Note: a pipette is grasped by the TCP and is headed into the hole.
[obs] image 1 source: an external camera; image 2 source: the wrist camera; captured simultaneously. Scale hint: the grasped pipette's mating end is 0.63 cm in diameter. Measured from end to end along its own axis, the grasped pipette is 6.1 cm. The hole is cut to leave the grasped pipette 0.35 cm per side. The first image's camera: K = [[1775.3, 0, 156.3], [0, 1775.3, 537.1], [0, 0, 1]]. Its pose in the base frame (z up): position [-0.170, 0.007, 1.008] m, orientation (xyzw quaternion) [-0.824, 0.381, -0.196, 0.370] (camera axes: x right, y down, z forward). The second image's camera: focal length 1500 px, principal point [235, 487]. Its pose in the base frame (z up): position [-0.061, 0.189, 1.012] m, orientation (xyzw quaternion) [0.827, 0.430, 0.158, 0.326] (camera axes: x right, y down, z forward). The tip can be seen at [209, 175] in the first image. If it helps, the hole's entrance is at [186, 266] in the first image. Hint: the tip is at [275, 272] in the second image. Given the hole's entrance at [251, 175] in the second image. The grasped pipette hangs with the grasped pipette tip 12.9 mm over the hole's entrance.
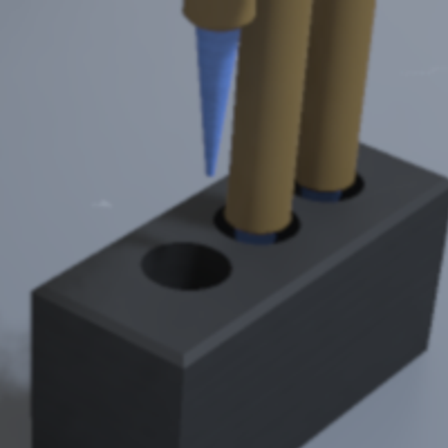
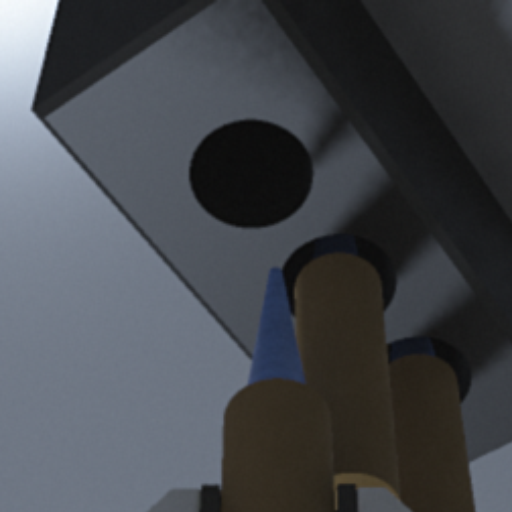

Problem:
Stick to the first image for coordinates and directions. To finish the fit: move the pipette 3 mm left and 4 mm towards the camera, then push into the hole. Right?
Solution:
Yes. It's already straight, so go ahead.
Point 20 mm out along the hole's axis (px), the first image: [194, 140]
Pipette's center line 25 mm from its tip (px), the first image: [218, 6]
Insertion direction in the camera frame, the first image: [-0.04, 0.76, 0.65]
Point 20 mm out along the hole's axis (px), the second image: [248, 282]
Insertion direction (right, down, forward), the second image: [0.02, -0.67, 0.74]
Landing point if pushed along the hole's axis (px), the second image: [275, 204]
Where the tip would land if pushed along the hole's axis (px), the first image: [204, 253]

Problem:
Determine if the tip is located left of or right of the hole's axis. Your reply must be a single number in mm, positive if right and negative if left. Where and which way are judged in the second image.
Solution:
3
